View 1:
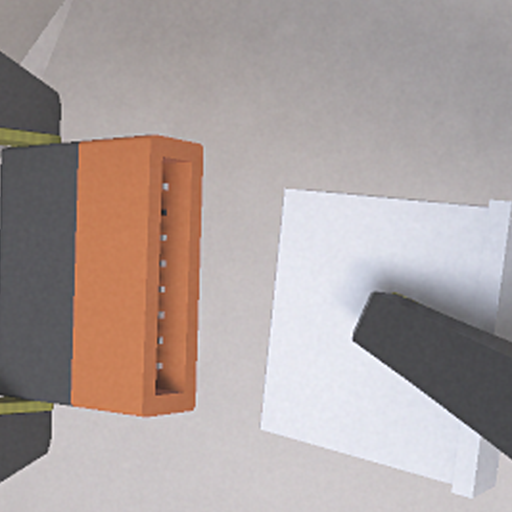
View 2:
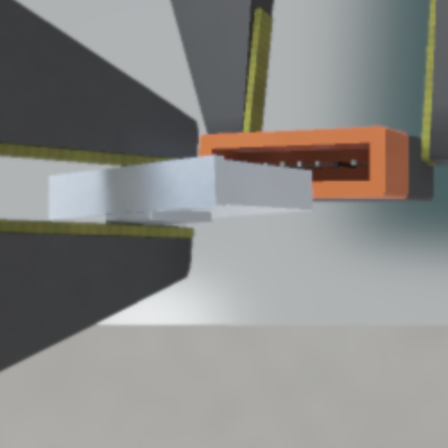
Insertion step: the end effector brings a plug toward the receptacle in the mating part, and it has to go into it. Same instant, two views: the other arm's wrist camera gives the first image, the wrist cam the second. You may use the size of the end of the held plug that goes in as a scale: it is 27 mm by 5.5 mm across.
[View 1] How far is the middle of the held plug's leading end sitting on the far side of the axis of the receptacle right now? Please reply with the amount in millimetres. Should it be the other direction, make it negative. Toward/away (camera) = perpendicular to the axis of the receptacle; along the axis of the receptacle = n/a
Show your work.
View 1: leading end at (283, 308), receptacle at (173, 276)
View 2: leading end at (234, 197), receptacle at (286, 163)
Let g be the gap along the axis, d the offset away from view 1's camera, and s the offset downward in view 1
s ≈ 3.1 mm
In view 1 it looks 12.3 mm out along the axis: 0.81 g + 0.59 d - 0.01 s = 12.3
In view 2 it looks 6.1 mm across the axis (down is positive): 0.99 d + 0.14 s = 6.1
Solving: g = 11.1 mm, d = 5.7 mm
Final answer: 5.7
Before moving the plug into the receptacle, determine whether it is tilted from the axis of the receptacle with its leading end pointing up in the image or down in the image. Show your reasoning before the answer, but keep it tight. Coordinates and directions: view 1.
Leading end at (283, 308)
10 mm back along its center line: (366, 324)
If it were straight, that would be at (367, 313)
The difference has a component of 11.2 px down in the image
At about 9.45 px/mm, that's 11.2 / 9.45 = 1.2 mm
Its tail end leans asin(1.2 / 10) = 7° that way, so its leading end points up in the image
Final answer: up
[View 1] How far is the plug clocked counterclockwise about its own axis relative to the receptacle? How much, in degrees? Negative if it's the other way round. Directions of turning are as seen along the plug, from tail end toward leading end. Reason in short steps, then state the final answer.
Across its leading end, its midline runs from (271, 424) to (295, 188)
Matched to the receptacle, that would run from (267, 425) to (299, 189)
So it's rolled about 4° counterclockwise
Final answer: 4
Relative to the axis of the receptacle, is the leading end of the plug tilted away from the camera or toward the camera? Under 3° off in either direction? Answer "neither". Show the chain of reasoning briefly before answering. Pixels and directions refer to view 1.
Leading end at (283, 308)
10 mm back along its center line: (366, 324)
If it were straight, that would be at (367, 313)
The difference has a component of 0.4 px toward the camera
At about 4.24 px/mm, that's 0.4 / 4.24 = 0.1 mm
Its tail end leans asin(0.1 / 10) = 1° that way, so its leading end points away from the camera
Final answer: neither
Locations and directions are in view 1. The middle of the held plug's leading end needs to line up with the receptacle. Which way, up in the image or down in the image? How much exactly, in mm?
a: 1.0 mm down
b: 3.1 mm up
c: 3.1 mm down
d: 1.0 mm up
b
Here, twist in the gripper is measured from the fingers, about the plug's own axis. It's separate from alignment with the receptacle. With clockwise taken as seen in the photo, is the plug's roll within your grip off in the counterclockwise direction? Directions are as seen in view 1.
Yes
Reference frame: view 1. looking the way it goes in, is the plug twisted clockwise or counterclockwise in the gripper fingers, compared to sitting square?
counterclockwise
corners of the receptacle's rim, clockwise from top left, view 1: (162, 156), (191, 161), (184, 392), (155, 395)
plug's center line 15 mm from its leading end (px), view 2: (170, 192)
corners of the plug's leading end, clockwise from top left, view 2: (163, 186), (312, 170), (314, 210), (164, 221)
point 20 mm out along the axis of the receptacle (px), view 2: (224, 154)
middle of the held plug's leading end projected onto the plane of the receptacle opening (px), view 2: (267, 199)
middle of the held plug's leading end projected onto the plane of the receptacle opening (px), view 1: (201, 304)
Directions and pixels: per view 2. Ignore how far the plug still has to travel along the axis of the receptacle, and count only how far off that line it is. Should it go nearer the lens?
Yes
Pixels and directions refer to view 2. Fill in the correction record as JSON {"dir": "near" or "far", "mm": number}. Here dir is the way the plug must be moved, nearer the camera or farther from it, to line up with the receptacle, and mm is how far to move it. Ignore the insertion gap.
{"dir": "near", "mm": 2.6}
